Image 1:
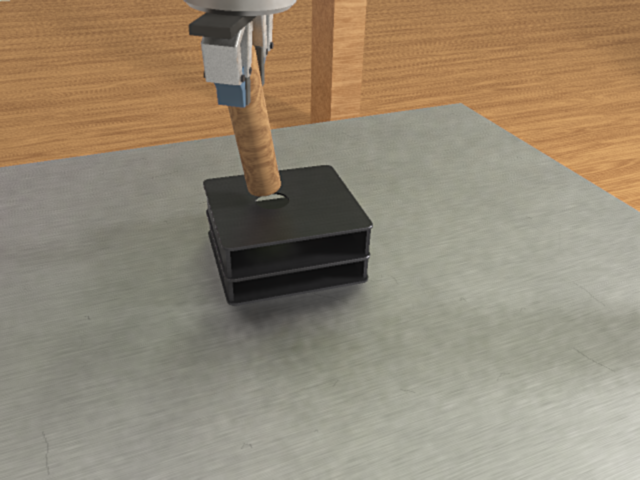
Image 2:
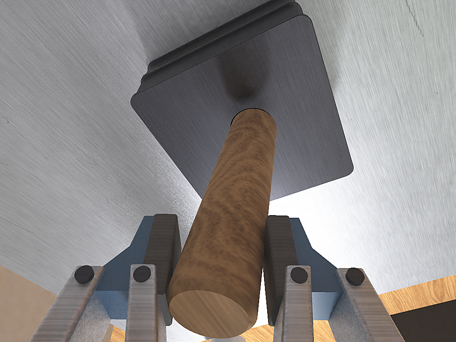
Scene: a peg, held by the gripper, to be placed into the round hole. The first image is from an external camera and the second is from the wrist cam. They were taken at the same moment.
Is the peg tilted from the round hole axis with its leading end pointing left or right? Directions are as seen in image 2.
right
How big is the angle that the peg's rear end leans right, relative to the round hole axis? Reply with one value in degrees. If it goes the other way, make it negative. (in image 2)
-9
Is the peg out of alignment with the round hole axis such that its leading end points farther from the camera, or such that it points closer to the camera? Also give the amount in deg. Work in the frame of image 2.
7° farther
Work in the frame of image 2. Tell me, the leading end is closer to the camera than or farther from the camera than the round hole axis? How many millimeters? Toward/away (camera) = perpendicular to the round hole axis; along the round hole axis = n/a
5.7 mm closer
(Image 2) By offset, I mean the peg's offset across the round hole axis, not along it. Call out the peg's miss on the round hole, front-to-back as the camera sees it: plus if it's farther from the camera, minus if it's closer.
-5.7 mm
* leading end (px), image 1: [264, 187]
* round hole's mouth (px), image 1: [272, 200]
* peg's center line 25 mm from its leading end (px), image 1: [258, 161]
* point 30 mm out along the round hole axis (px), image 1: [271, 165]
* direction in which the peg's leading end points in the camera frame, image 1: [0.10, 0.71, 0.70]
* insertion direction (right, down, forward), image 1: [-0.02, 0.82, 0.57]
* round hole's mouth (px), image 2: [252, 127]
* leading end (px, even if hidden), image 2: [254, 128]
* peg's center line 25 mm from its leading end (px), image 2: [248, 151]
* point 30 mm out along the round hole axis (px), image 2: [255, 158]
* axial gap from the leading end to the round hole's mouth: 10.4 mm
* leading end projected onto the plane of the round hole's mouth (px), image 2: [252, 119]
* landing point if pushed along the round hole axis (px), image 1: [265, 199]
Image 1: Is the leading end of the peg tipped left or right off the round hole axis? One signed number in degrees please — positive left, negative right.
-8
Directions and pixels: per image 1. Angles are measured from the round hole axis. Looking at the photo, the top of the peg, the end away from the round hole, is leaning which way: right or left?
left
